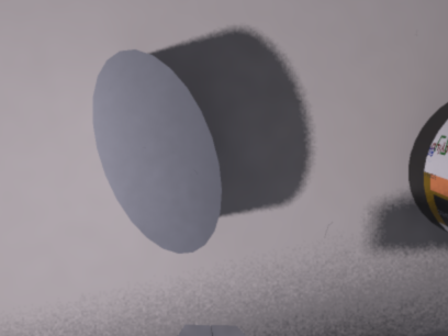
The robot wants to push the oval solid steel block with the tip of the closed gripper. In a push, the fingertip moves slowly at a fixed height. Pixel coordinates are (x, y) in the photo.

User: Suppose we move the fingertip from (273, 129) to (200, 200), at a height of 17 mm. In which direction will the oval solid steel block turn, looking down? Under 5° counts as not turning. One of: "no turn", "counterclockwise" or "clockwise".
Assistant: clockwise
